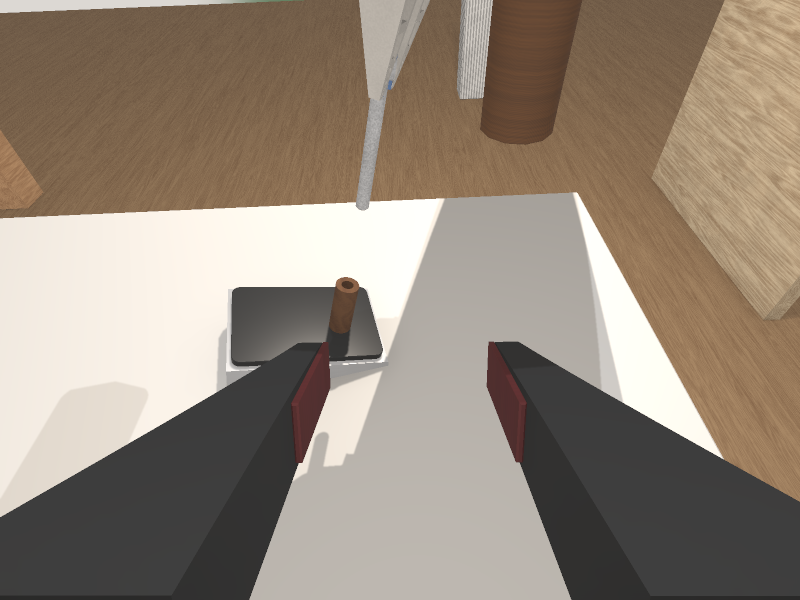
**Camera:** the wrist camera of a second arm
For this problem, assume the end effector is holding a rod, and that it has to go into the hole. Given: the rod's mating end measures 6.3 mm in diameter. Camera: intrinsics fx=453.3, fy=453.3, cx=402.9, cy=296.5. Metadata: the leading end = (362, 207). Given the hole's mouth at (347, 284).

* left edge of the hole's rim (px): (341, 283)
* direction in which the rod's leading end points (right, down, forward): [-0.19, 0.74, 0.65]
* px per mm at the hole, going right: 1.8
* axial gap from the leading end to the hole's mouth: 0.051 m
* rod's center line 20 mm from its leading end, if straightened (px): (369, 170)
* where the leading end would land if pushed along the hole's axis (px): (347, 285)
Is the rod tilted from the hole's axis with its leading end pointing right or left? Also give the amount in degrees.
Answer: 2° right
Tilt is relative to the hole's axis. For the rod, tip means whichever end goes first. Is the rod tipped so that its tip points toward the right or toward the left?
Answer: Its tip points toward the right.
